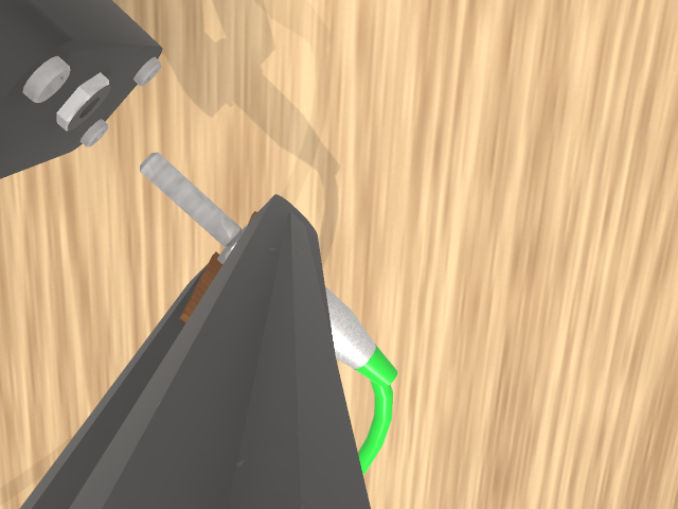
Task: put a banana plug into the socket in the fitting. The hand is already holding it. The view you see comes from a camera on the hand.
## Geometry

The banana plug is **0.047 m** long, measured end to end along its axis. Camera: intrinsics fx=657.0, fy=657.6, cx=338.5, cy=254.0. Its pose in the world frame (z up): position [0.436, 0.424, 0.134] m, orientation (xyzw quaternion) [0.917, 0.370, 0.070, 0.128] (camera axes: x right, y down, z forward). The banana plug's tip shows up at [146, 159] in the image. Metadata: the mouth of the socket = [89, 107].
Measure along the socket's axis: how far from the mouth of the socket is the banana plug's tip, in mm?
11.4 mm

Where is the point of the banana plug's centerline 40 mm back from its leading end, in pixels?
[335, 330]

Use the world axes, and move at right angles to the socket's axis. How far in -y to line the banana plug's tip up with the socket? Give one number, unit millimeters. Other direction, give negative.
+0.8

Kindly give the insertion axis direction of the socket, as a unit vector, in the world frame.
[-1.00, 0.00, 0.00]

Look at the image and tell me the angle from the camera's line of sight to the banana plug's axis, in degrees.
86°

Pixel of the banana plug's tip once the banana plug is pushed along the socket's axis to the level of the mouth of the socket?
[85, 105]

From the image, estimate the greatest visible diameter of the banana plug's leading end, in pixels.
19 px

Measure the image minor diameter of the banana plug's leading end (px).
2 px

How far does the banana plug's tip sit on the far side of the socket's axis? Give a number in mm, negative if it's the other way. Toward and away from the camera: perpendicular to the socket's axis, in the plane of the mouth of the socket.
-3.4

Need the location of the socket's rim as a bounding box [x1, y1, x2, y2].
[79, 97, 99, 118]

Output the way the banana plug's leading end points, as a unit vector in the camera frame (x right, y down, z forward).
[-0.71, -0.67, -0.22]

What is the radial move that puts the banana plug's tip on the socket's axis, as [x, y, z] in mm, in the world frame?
[0.0, -0.8, -3.4]

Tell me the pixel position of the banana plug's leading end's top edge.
[152, 152]
